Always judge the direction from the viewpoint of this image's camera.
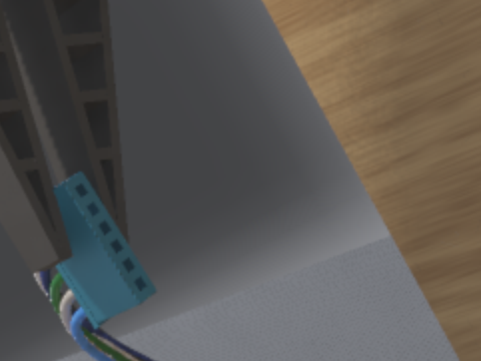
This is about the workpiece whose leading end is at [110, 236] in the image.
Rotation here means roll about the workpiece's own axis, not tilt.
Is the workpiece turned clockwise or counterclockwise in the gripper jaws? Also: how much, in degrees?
18.4° counterclockwise

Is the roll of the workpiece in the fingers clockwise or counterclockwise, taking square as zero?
Counterclockwise
